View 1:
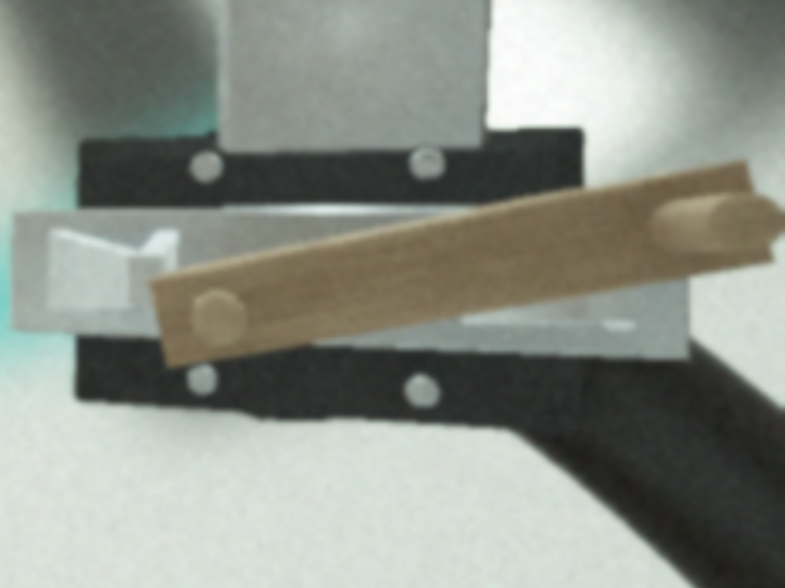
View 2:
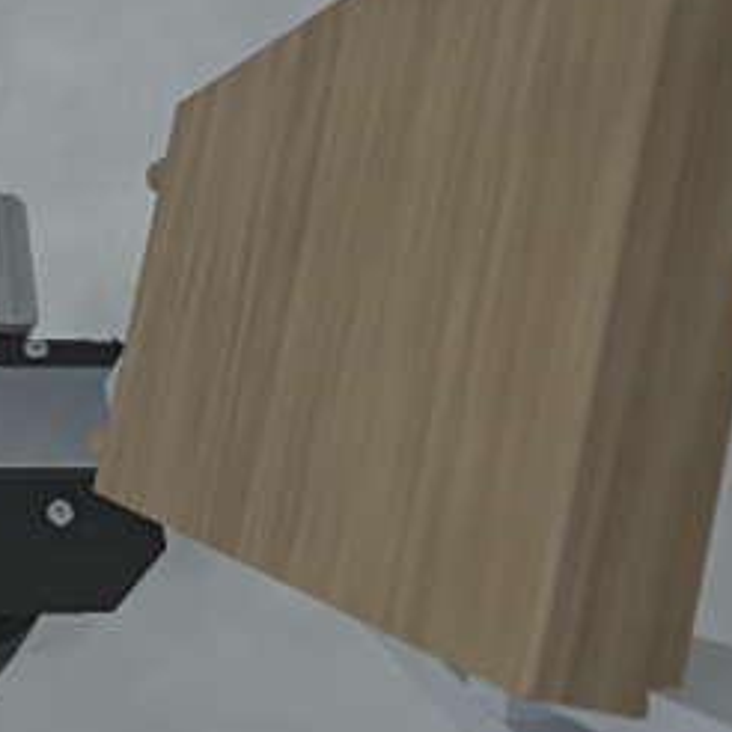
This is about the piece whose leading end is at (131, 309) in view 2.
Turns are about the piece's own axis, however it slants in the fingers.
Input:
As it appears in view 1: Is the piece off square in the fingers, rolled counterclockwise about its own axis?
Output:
Yes
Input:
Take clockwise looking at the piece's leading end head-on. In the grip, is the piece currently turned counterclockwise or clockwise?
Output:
Counterclockwise
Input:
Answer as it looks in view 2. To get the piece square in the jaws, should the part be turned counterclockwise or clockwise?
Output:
Counterclockwise
